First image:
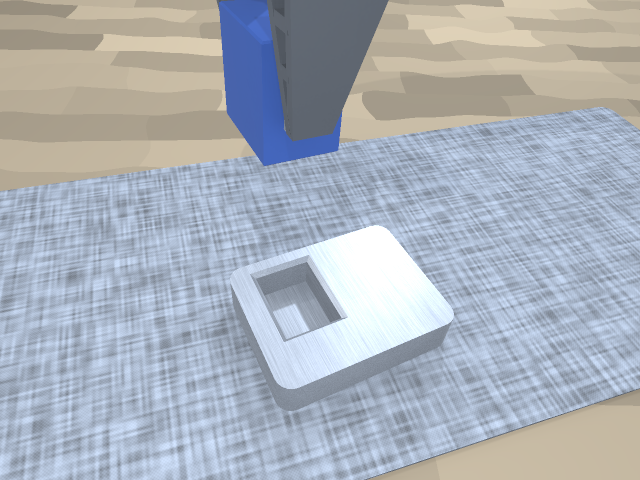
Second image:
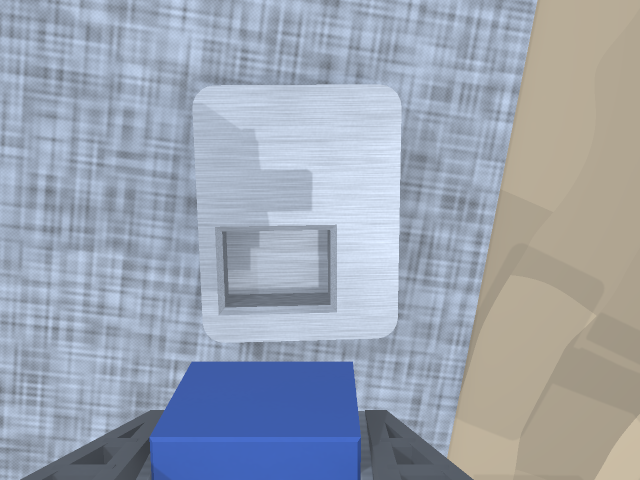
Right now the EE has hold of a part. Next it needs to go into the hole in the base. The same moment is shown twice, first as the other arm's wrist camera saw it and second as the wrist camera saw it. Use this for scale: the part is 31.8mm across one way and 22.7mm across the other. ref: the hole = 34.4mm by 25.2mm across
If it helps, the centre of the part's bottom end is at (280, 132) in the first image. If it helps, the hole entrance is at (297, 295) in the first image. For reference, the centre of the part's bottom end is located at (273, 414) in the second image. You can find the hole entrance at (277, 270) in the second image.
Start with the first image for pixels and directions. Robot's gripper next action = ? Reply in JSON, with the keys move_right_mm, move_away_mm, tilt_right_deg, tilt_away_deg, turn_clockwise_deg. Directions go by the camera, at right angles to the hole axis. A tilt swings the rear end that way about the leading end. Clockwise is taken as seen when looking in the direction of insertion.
{"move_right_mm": 6.9, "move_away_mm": 3.1, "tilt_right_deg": -1, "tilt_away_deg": -4, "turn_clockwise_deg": 0}
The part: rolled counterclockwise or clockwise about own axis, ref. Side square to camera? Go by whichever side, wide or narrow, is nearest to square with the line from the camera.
counterclockwise
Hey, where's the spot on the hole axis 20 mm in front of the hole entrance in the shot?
(298, 264)
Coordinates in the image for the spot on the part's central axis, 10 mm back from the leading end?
(280, 101)
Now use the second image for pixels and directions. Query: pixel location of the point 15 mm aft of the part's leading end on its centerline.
(266, 450)
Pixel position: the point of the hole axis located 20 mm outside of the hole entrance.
(276, 288)
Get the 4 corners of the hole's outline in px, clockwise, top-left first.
(221, 232), (330, 231), (331, 306), (224, 309)
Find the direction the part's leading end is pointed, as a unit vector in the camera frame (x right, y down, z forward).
[0.00, -0.18, 0.98]
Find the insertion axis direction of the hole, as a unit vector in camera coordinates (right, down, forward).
[-0.06, -0.22, 0.97]
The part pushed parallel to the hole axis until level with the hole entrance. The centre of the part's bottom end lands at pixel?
(277, 293)
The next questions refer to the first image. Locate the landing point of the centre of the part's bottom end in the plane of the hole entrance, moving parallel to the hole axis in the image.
(281, 300)
